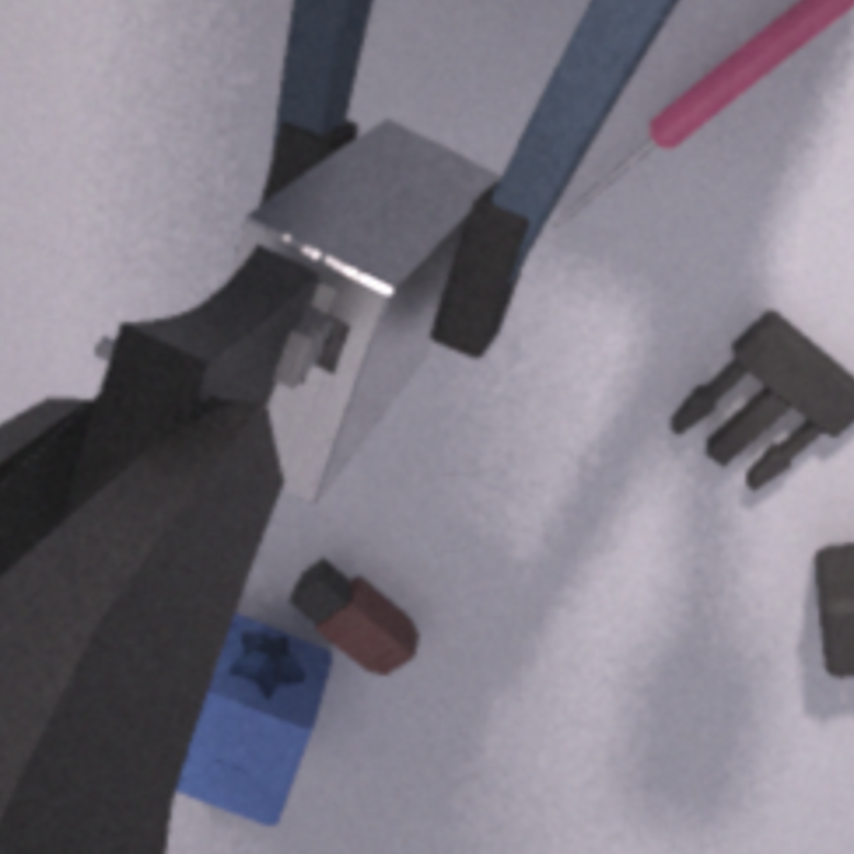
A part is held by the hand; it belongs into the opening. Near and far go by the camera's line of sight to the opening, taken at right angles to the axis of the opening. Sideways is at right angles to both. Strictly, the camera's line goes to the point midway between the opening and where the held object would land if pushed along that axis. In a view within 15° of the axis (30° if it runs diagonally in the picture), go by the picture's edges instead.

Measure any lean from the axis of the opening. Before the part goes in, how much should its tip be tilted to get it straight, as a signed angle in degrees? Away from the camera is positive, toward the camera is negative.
-18°
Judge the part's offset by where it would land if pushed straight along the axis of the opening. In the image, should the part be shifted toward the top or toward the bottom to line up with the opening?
Toward the bottom
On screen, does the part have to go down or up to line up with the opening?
Down
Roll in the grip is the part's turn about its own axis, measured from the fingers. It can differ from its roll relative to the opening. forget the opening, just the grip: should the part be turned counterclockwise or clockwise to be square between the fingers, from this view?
counterclockwise
